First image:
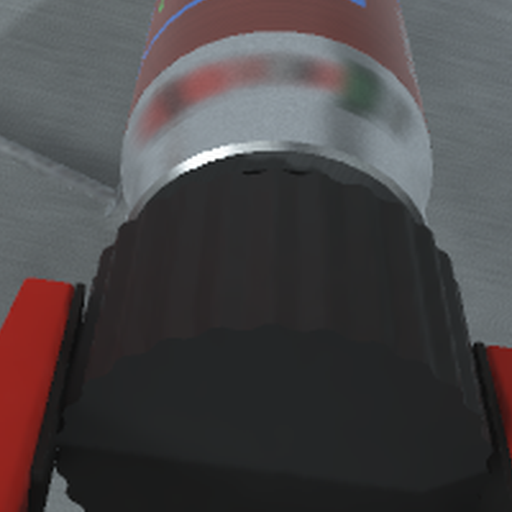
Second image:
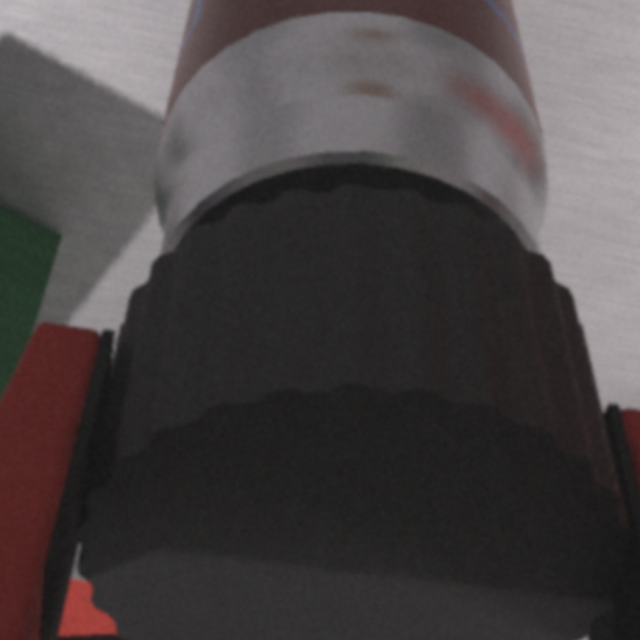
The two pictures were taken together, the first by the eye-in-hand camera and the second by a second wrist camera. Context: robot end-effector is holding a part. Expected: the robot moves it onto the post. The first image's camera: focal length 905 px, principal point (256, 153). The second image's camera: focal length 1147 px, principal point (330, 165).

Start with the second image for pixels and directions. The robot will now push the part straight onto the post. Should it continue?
Yes. It's lined up and straight, so push it straight on.
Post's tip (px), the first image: (275, 269)
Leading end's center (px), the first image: (274, 312)
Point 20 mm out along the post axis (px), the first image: (274, 371)
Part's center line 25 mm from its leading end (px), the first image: (271, 460)
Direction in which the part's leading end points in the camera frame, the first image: [0.03, -0.60, 0.80]
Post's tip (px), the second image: (350, 313)
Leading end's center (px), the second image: (350, 366)
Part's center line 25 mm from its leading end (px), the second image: (352, 554)
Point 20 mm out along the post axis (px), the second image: (350, 443)
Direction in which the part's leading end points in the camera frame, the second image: [0.01, -0.61, 0.79]
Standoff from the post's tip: 8.9 mm
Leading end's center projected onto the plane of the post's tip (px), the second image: (350, 312)
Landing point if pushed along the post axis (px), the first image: (274, 270)
